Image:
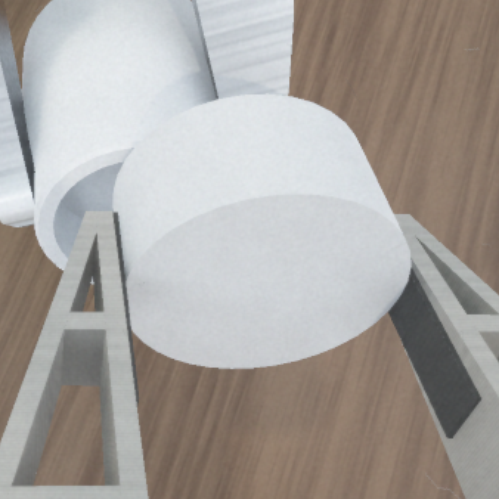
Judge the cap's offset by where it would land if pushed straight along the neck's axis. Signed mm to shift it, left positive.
19.3 mm
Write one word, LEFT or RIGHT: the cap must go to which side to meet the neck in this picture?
LEFT
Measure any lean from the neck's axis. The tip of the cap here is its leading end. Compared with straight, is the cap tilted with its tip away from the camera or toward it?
It's tilted with its tip toward the camera.
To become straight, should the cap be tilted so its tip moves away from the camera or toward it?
It should be tilted so its tip moves away from the camera.
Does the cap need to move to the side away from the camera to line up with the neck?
Yes
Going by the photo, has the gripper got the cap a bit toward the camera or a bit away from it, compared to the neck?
A bit toward the camera, 4.5 mm.
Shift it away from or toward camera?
Away
